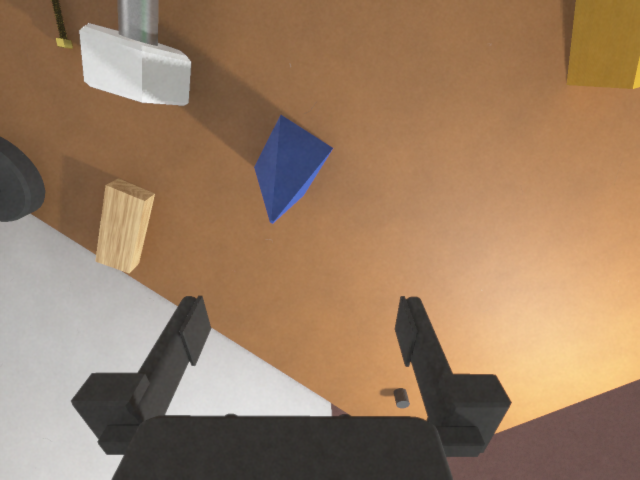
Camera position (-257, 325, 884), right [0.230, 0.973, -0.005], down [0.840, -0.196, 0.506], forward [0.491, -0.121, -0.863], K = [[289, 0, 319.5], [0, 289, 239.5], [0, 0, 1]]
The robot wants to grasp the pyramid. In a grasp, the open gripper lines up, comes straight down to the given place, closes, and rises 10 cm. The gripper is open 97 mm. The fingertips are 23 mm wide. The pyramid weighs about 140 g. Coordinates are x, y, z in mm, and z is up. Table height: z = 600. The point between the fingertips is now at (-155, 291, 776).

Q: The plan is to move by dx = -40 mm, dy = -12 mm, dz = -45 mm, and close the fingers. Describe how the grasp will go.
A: It's held firmly, and lifts cleanly.

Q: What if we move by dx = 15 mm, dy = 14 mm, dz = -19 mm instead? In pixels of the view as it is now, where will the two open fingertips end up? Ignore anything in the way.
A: (250, 303) and (415, 303)

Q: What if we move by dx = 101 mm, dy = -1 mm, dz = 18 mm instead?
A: (264, 447) and (418, 448)
